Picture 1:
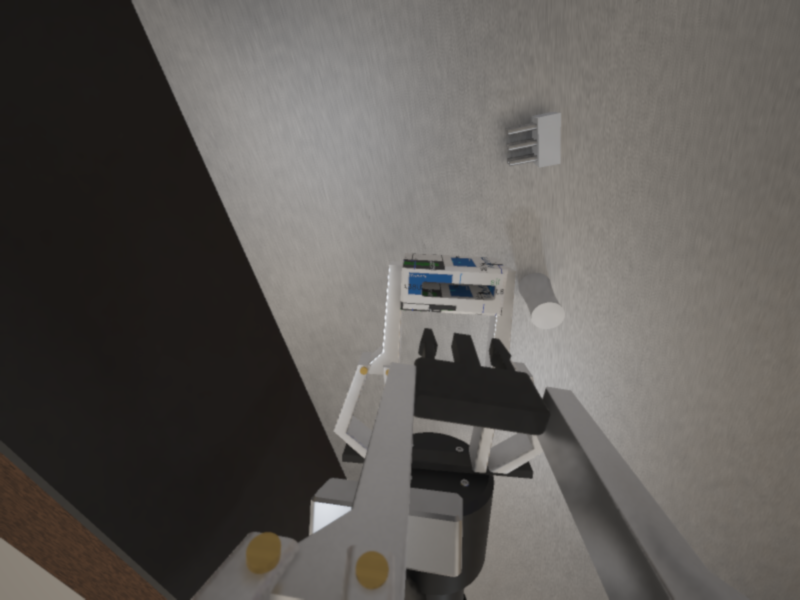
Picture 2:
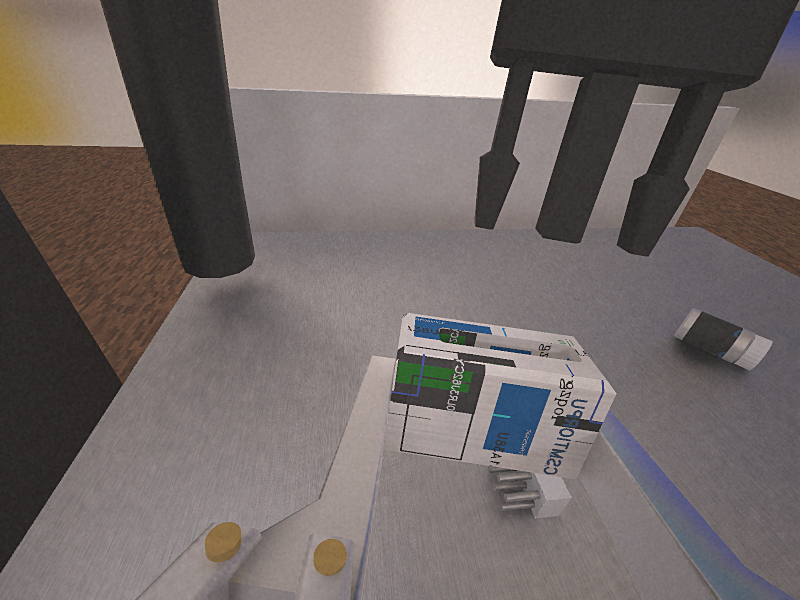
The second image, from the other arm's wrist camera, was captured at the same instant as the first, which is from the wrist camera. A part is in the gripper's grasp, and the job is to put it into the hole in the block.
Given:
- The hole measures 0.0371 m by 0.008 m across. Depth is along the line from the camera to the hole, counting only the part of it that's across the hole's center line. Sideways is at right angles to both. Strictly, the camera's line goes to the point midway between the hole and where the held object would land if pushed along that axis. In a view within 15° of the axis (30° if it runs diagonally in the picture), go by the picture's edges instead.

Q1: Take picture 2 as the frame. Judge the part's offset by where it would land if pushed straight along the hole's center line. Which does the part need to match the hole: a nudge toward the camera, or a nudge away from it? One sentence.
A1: It needs a nudge away from the camera.
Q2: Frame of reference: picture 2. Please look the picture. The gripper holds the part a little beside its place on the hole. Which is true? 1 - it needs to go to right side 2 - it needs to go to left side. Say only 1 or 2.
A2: 2
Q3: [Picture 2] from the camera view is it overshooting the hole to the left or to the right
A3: to the right
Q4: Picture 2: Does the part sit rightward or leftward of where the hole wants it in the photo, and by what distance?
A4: Rightward, 3.3 mm
